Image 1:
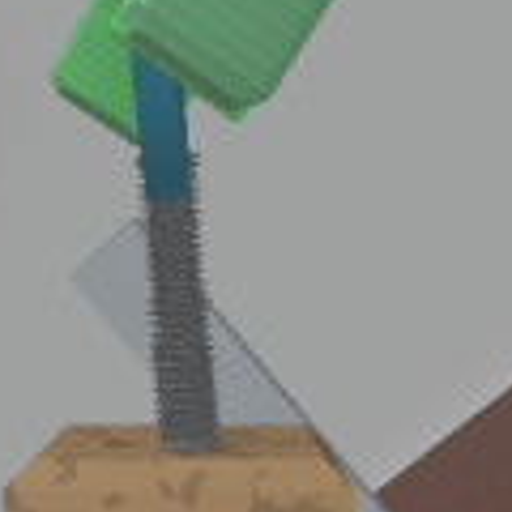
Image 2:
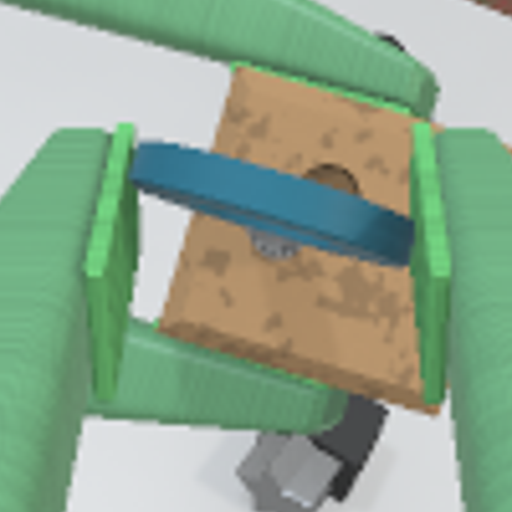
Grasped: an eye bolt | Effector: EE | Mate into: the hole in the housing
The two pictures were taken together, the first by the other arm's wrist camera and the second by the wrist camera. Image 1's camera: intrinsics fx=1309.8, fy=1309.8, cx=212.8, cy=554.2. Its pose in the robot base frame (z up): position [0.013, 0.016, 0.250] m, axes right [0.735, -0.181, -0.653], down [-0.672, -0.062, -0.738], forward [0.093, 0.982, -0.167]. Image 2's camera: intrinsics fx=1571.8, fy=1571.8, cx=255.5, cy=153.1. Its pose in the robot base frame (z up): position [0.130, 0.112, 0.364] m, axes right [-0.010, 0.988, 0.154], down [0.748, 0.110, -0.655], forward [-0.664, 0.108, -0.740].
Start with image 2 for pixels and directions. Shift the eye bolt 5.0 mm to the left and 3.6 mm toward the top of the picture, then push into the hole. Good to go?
Not yet. That move goes the wrong way. Swing the eye bolt's back end 4 deg toward the bottom of the picture, pivoting on its leading end. Shift the eye bolt 5.0 mm to the right and 3.6 mm toward the top of the picture. Then slide it straight in.
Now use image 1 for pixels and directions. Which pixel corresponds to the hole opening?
(137, 442)
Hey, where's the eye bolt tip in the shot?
(189, 444)
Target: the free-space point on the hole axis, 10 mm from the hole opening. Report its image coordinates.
(136, 332)
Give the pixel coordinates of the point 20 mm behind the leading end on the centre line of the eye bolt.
(171, 213)
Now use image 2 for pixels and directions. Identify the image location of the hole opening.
(328, 196)
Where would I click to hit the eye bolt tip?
(279, 230)
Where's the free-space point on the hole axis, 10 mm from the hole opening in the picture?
(329, 195)
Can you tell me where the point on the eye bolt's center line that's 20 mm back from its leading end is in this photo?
(275, 216)
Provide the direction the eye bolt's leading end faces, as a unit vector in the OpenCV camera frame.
[0.03, 0.11, 0.99]
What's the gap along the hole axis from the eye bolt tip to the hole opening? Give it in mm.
0.4 mm
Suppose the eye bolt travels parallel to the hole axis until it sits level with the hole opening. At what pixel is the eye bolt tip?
(279, 230)
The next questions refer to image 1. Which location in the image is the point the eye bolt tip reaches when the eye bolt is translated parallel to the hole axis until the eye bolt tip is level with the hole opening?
(189, 448)
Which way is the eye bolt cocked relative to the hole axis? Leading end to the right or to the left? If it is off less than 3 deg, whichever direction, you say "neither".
right
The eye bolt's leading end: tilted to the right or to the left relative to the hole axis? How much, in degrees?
right, 4 deg
